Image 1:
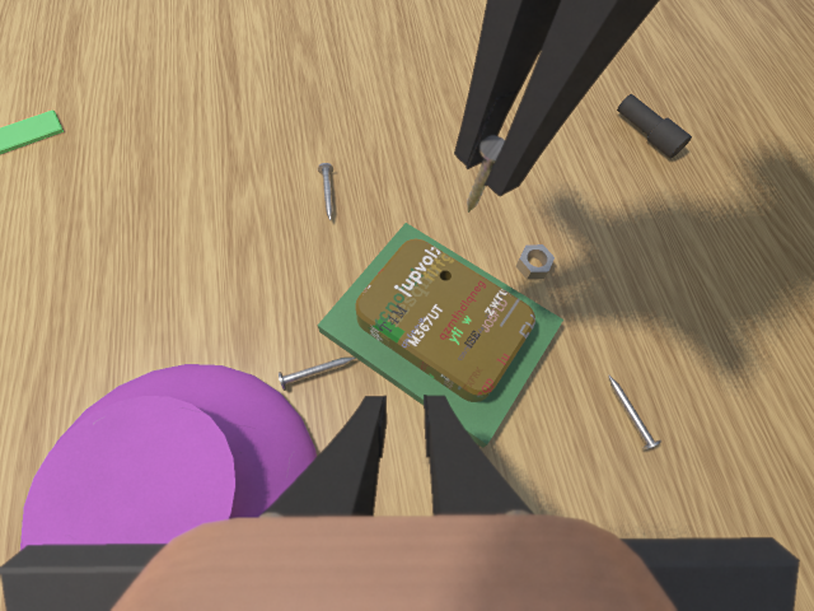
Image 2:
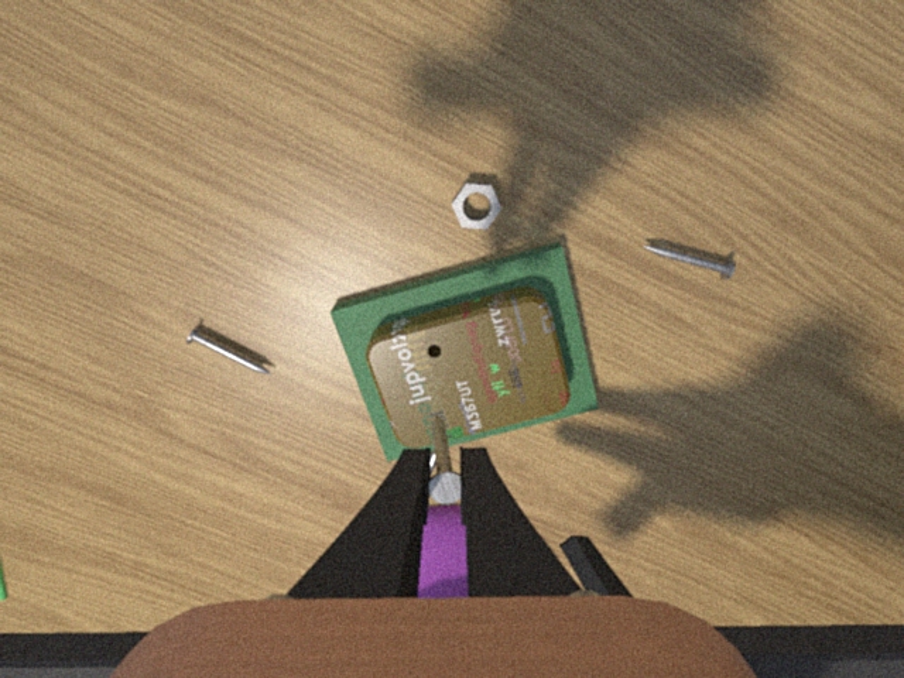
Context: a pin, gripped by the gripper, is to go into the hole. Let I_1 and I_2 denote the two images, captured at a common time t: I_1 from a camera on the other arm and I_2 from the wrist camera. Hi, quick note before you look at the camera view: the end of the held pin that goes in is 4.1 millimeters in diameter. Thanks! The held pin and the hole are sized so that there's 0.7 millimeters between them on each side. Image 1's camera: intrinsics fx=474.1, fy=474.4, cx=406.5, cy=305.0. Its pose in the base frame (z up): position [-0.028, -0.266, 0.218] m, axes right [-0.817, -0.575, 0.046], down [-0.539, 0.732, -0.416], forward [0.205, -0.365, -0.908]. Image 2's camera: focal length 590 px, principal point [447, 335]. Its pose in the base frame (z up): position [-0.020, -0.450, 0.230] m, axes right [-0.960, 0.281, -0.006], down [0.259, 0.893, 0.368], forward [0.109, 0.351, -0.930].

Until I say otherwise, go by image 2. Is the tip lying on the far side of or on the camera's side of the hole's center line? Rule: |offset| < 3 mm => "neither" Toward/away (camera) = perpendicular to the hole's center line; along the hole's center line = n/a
neither
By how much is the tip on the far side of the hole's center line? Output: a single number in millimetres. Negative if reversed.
-1
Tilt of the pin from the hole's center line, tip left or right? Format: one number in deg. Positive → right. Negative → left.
-5
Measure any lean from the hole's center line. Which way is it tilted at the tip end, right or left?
left
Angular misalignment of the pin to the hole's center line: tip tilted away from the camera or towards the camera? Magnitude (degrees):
0°
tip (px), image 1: [468, 211]
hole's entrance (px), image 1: [445, 275]
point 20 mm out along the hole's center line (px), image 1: [451, 253]
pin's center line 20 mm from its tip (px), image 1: [482, 179]
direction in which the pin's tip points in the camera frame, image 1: [-0.10, 0.35, 0.93]
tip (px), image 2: [437, 416]
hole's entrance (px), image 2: [434, 351]
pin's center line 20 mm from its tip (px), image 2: [442, 453]
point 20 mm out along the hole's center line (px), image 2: [432, 373]
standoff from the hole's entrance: 51 mm
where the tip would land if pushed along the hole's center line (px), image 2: [440, 348]
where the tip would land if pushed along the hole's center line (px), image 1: [450, 277]
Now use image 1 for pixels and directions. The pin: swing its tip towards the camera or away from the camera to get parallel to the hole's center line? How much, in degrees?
3° towards
